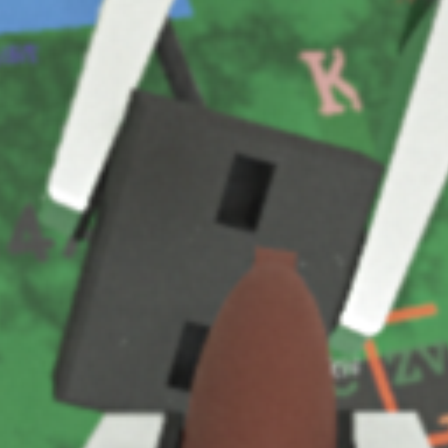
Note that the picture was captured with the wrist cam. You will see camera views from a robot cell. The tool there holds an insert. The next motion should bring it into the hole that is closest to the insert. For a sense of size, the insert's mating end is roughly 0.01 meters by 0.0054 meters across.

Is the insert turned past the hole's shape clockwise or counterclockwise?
counterclockwise
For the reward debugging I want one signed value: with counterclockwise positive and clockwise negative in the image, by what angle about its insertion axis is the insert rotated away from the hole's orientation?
10.2°
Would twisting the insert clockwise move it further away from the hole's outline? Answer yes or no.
No
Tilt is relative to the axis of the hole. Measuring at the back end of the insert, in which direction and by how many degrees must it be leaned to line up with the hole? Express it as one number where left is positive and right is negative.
-11.5°
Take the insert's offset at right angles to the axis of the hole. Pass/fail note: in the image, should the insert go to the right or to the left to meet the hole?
To the right
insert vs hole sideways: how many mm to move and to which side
1.3 mm, right
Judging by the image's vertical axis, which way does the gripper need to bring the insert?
Up
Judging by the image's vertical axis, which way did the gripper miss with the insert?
Down
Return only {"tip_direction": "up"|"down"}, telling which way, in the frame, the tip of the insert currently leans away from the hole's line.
{"tip_direction": "up"}
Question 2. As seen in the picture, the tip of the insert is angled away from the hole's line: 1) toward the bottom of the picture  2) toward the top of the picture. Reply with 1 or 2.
2
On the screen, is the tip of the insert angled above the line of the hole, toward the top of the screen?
Yes
